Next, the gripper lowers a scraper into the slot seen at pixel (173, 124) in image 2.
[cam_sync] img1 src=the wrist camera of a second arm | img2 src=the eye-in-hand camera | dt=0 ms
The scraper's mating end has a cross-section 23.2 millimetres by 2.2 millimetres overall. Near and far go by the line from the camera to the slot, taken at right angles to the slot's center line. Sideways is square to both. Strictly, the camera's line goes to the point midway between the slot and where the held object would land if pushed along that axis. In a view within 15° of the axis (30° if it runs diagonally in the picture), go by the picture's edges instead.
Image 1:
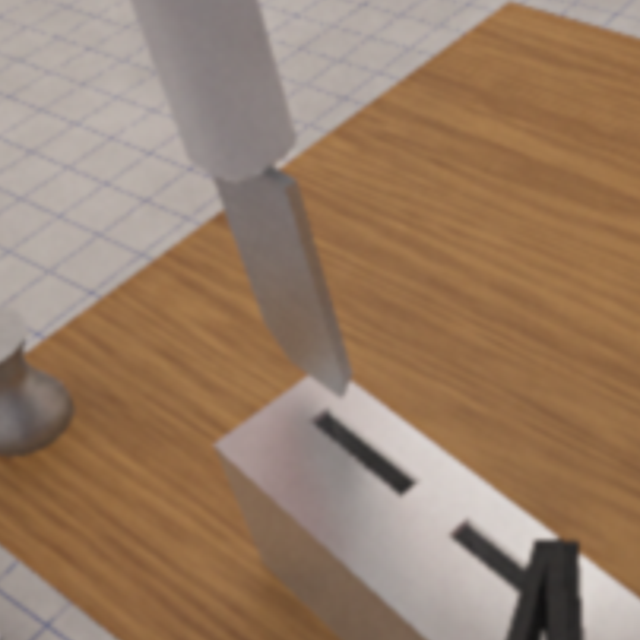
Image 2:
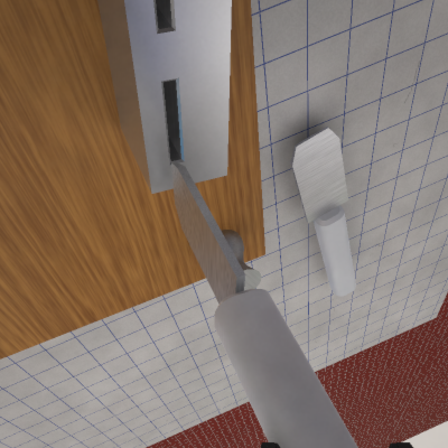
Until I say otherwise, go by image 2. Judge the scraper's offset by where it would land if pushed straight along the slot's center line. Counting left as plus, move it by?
-8.2 mm
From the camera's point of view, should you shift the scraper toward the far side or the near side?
The near side
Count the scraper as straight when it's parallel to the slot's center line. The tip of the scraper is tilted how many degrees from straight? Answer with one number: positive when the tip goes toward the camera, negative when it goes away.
+2°
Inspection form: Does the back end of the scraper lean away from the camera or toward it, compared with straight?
The back end leans 2° away from the camera.
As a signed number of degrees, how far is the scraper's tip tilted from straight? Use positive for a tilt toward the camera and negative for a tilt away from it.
+2°
